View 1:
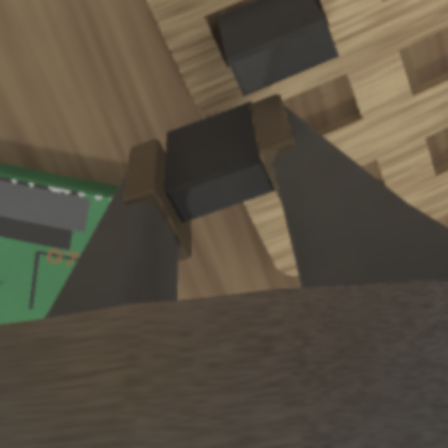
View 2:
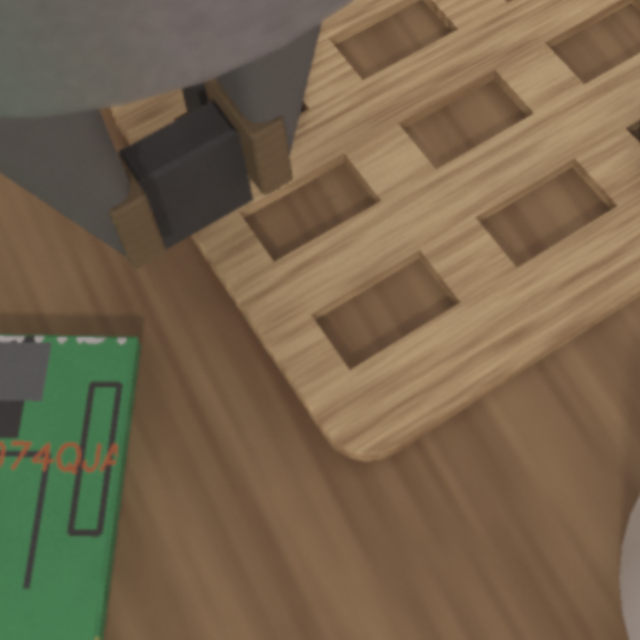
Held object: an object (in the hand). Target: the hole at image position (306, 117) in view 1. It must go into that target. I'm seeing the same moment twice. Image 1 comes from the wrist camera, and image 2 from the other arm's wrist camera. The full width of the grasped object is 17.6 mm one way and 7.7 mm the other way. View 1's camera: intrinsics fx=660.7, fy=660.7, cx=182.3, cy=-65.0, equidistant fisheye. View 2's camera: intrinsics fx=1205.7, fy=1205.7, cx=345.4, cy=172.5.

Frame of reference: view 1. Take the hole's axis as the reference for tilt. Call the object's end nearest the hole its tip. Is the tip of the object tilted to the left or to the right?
The tip is tilted to the right.
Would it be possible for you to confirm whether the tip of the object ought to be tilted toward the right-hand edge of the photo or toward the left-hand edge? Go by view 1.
It ought to be tilted toward the left-hand edge.
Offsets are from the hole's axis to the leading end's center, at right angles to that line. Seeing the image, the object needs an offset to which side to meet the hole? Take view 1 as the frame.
The right
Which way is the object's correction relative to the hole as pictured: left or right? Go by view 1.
Right
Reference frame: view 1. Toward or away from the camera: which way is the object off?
Toward the camera
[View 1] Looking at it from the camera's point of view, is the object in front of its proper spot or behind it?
front
